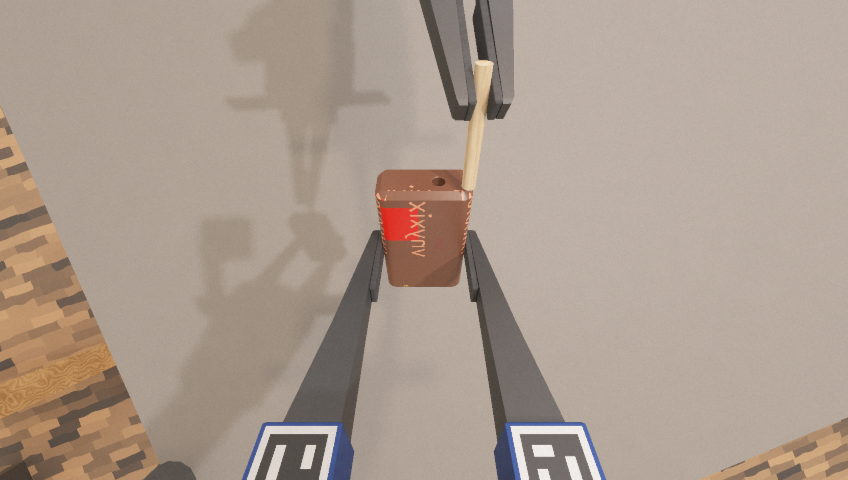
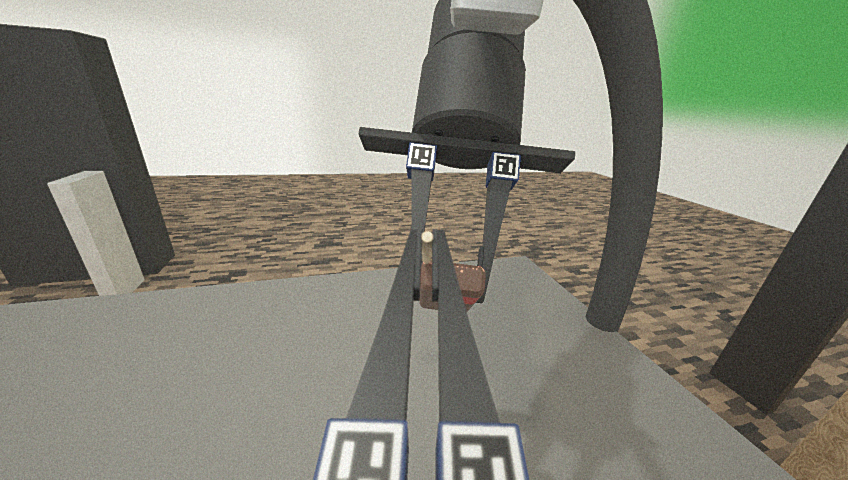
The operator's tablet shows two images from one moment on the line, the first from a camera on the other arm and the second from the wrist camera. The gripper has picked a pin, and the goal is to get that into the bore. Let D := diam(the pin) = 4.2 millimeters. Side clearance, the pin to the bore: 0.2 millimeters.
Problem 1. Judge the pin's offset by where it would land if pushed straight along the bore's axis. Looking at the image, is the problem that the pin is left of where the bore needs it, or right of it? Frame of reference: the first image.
It's right of it.
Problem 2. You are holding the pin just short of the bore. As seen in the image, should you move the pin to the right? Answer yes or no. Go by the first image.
No
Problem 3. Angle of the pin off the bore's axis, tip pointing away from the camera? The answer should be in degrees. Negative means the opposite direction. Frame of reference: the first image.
-4.0
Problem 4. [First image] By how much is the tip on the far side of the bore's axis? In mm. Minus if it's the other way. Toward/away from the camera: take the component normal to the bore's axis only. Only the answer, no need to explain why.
-4.5
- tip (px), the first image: (468, 186)
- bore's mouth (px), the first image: (438, 181)
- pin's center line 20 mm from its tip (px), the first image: (476, 123)
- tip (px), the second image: (426, 259)
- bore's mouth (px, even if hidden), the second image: (443, 274)
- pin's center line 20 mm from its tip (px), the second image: (426, 247)
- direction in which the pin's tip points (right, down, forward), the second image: [0.00, 0.31, 0.95]
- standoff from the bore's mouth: 2.4 mm
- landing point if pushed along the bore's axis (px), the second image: (426, 261)
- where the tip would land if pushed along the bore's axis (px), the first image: (467, 192)
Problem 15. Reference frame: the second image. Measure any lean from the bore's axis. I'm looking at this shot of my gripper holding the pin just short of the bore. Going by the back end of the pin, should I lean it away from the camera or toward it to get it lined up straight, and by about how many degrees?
Away from the camera, 4.0°
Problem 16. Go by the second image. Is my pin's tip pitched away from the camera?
Yes.
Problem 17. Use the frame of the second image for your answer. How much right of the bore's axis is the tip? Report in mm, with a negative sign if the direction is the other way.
-9.1
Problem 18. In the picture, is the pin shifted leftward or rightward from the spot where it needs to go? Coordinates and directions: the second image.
It's shifted leftward.
